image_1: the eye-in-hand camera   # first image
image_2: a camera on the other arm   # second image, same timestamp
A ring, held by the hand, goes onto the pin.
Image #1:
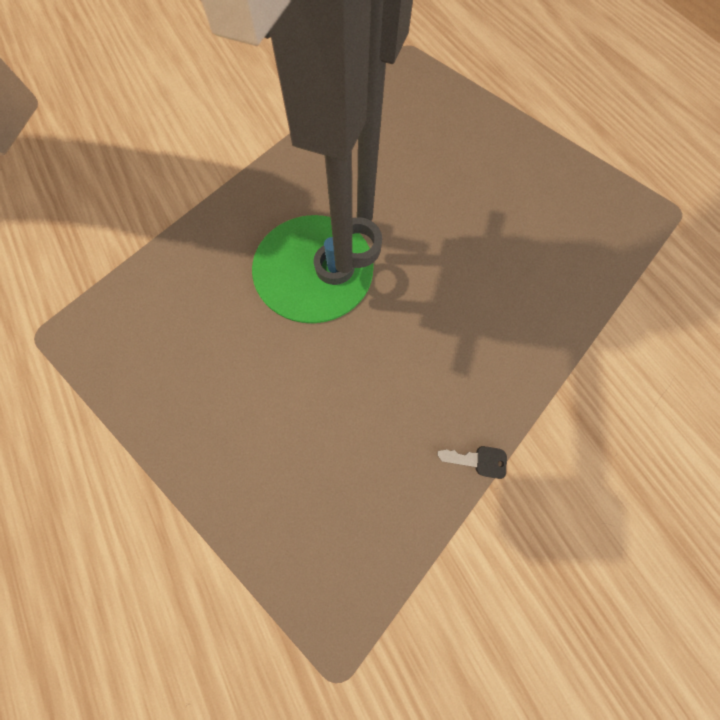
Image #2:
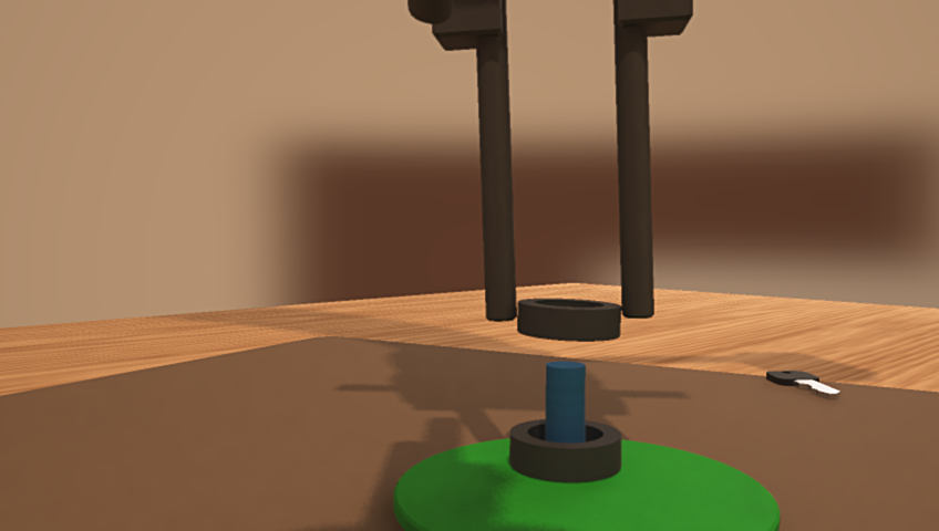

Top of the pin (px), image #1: x=331, y=244
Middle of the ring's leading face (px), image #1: x=357, y=247
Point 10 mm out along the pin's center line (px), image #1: x=330, y=233
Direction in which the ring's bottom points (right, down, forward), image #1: [0.00, 0.23, 0.97]
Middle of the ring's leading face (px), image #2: x=568, y=333
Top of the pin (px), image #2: x=565, y=364
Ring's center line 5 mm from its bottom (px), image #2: x=568, y=316
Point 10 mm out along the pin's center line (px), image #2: x=565, y=327
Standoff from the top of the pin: 5.7 mm
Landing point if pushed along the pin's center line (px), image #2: x=567, y=353
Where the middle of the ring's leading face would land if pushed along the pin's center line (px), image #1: x=357, y=252
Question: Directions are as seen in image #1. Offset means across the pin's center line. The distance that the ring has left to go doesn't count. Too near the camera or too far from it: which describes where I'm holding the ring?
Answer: Too near the camera.
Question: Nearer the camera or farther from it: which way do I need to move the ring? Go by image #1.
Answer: Farther from it.
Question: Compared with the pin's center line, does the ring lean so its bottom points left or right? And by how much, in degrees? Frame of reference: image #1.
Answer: Right, 1°
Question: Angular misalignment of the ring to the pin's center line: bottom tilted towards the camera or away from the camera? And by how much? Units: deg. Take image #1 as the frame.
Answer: Away, 2°
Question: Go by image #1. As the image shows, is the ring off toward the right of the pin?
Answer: Yes
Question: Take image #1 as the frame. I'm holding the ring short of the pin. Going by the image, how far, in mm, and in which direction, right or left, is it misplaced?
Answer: 16.5 mm, right
